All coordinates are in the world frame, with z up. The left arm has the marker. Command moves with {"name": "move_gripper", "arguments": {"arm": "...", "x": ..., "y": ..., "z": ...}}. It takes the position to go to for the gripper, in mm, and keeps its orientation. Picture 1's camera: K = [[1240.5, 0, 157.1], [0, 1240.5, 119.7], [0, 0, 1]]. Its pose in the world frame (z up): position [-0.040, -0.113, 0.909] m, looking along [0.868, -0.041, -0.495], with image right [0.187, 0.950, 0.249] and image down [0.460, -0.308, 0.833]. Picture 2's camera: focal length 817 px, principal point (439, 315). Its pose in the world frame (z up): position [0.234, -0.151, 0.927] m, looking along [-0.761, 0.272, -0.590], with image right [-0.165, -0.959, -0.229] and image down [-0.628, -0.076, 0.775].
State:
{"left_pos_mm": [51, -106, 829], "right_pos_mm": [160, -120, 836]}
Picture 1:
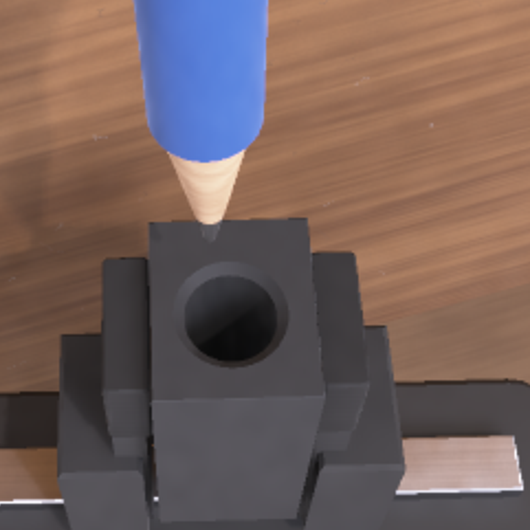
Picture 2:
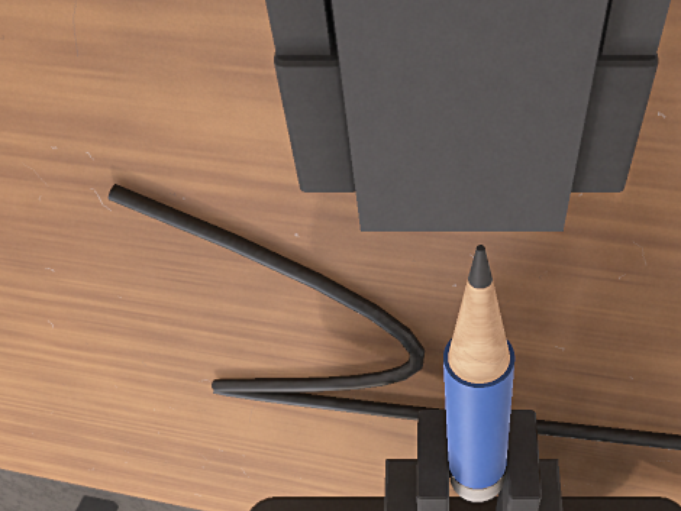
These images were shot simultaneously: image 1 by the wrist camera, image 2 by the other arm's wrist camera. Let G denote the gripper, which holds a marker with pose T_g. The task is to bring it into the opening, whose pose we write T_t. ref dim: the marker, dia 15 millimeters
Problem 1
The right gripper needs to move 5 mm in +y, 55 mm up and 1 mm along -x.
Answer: {"name": "move_gripper", "arguments": {"arm": "right", "x": 159, "y": -115, "z": 891}}
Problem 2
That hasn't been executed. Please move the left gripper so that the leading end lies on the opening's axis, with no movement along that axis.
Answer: {"name": "move_gripper", "arguments": {"arm": "left", "x": 51, "y": -103, "z": 831}}
